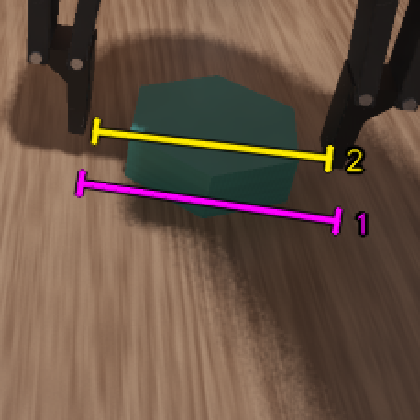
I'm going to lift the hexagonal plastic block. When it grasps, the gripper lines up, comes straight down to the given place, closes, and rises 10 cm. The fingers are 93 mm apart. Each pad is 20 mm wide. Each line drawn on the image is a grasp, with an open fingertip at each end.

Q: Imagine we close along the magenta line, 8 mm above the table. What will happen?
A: It slips out as the fingers close.
